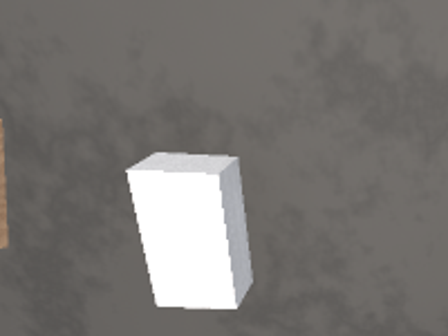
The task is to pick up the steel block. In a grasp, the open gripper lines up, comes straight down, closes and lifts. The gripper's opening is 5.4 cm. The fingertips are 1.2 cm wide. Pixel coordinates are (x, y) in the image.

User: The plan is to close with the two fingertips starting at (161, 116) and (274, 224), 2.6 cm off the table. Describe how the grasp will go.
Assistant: A finger catches its edge, and pushes it aside.
